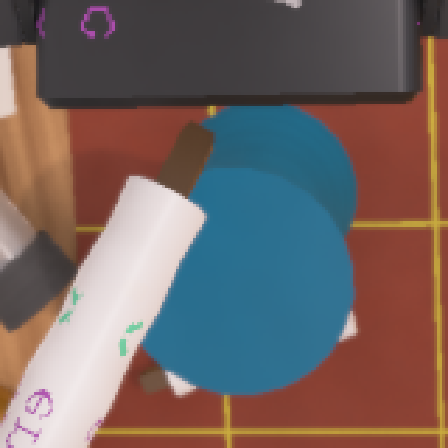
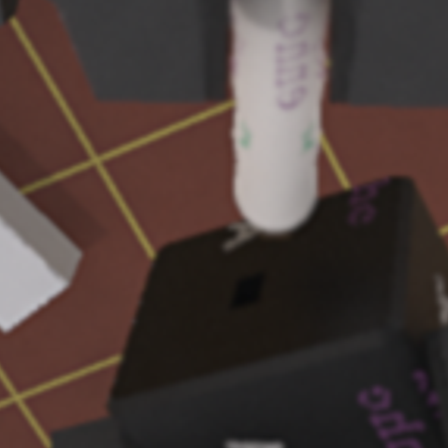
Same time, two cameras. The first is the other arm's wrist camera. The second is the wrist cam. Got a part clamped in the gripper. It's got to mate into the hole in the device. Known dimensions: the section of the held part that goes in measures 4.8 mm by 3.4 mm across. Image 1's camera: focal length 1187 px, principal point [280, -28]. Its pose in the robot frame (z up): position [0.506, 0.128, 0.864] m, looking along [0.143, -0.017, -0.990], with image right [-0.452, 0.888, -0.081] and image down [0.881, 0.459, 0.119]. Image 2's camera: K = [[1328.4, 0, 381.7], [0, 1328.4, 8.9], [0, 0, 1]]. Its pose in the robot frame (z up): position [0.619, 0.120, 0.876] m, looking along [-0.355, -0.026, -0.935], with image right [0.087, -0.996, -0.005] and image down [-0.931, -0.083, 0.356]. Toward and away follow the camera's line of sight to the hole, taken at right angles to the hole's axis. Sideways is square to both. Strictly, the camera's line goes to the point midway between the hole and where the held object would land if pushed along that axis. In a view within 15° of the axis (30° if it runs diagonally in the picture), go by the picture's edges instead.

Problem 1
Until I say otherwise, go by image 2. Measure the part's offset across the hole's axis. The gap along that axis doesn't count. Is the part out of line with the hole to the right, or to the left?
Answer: right

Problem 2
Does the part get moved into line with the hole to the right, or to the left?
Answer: left

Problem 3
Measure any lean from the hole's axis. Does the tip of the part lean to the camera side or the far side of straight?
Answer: It leans to the far side, by 31°.

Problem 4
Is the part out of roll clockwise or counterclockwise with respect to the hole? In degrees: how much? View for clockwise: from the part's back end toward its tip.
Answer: Can't tell exactly from this view: probably between 13 deg clockwise and 17 deg counterclockwise. A closer look or another angle would help.

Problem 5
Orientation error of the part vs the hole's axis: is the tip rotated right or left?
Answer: left

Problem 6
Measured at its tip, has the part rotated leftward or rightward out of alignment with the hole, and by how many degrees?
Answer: Leftward, 15°

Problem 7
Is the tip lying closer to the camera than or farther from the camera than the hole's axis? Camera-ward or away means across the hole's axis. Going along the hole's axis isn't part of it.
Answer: farther

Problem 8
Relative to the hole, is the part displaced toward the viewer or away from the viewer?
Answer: Away from the viewer
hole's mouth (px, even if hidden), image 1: [247, 94]
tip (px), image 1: [202, 130]
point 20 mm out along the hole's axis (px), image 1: [250, 295]
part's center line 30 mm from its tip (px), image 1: [57, 408]
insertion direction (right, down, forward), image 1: [-0.02, -1.00, 0.01]
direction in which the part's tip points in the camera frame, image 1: [0.44, -0.83, 0.34]
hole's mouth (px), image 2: [247, 290]
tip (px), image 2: [275, 223]
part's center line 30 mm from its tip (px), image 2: [279, 56]
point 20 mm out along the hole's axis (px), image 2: [163, 154]
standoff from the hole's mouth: 4.2 mm
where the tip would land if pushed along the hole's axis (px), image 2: [290, 249]
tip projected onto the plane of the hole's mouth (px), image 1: [201, 90]

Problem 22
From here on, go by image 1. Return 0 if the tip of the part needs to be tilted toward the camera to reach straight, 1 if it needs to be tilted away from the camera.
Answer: 0

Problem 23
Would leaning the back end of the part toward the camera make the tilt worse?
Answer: Yes

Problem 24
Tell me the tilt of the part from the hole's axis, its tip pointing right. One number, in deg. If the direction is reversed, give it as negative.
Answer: 28

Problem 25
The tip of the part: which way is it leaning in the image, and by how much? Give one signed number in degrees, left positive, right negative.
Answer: -28°
